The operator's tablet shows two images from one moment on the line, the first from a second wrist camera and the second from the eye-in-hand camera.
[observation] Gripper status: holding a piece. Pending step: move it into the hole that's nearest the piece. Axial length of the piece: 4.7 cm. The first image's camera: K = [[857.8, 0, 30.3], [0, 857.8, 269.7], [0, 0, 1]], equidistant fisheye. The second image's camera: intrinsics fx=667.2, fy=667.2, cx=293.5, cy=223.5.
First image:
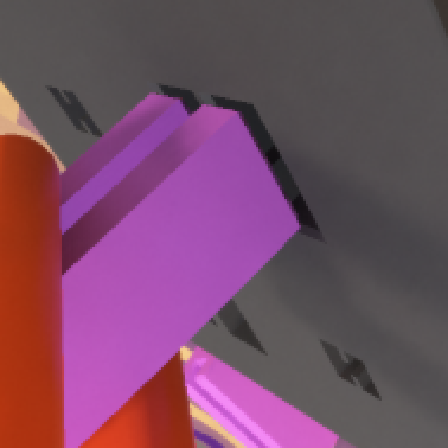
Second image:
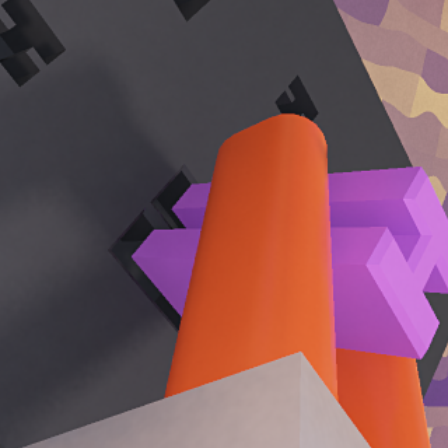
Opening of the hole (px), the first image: (235, 159)
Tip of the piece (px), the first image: (229, 153)
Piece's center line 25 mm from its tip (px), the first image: (80, 294)
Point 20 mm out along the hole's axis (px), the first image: (119, 271)
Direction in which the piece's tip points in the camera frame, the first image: [0.73, -0.67, 0.12]
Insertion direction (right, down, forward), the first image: [0.72, -0.68, 0.12]
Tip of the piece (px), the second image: (187, 255)
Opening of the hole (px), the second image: (183, 250)
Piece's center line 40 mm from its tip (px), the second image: (381, 261)
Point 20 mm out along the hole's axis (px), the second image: (267, 251)
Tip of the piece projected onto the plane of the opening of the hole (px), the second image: (187, 255)
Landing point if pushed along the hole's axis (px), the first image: (230, 151)
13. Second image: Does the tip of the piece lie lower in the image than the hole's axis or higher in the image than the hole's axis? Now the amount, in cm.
Lower, 0.1 cm
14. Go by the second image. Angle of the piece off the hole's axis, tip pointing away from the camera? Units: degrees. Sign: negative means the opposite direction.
0
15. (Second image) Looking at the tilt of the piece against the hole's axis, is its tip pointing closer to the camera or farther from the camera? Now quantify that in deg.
0 degrees
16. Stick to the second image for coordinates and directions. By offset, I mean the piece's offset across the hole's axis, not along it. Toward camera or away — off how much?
1 mm away from the camera.
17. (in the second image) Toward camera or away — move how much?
1 mm toward the camera.
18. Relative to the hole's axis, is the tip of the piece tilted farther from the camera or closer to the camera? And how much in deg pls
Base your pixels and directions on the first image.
0 degrees
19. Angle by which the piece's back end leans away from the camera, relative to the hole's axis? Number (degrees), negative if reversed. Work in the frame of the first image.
0
